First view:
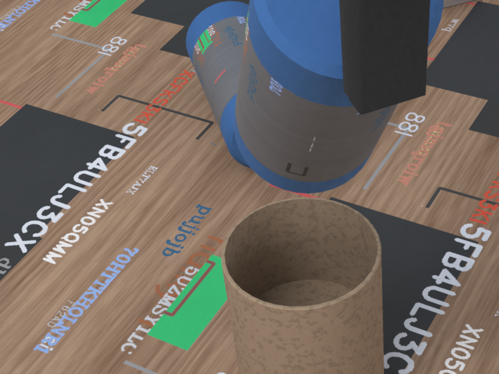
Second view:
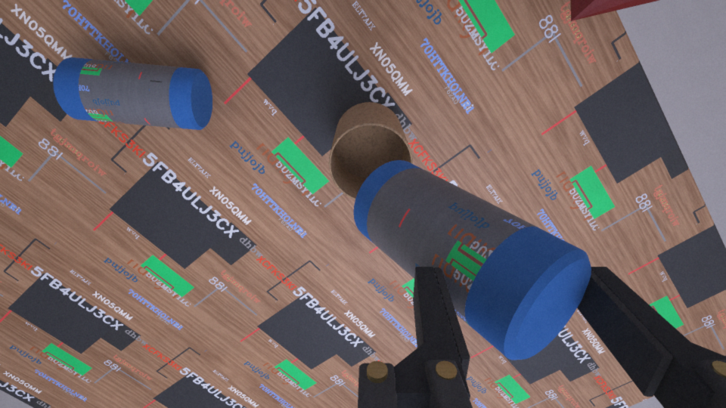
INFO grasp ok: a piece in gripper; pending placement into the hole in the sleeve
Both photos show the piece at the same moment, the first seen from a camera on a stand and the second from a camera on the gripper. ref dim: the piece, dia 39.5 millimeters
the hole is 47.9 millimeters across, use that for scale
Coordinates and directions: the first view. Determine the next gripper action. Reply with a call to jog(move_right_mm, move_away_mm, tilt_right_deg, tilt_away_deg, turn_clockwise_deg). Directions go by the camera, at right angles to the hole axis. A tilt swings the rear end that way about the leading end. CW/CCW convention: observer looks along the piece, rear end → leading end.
jog(-4.2, 5.6, -8, 33, 0)
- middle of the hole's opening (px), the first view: [300, 249]
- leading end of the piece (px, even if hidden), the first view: [304, 127]
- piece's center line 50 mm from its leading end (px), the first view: [328, 53]
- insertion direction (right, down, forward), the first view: [0.09, 0.75, 0.65]
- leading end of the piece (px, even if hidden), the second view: [387, 199]
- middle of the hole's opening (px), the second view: [370, 165]
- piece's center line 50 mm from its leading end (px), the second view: [469, 254]
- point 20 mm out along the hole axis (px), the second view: [371, 177]
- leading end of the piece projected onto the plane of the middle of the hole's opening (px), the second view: [382, 161]
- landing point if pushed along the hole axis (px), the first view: [315, 261]
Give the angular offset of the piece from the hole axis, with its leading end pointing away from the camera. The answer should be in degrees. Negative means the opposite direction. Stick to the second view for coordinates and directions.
-7
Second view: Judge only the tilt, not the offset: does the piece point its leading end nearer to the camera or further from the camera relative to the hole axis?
nearer
